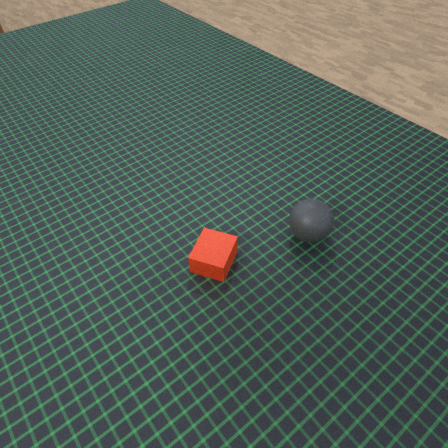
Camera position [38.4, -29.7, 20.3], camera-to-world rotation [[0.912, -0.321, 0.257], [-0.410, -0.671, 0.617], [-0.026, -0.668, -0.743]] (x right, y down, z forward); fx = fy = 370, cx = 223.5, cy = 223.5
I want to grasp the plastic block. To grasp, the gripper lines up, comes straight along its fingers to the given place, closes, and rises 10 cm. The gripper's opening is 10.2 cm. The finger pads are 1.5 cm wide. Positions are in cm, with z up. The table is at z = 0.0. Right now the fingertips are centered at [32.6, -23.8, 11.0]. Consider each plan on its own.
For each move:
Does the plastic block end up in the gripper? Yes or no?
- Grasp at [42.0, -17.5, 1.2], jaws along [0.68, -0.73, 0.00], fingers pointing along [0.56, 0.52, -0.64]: No
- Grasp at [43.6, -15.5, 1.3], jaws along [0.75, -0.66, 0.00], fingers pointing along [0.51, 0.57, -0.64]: Yes
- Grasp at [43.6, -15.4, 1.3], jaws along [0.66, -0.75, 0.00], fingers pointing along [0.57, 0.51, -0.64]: Yes
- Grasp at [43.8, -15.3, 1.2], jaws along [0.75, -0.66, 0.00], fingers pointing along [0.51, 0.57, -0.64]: Yes
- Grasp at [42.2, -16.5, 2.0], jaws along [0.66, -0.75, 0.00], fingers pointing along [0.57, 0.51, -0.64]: No
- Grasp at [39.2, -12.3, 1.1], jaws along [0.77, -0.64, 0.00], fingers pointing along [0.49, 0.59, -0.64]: No
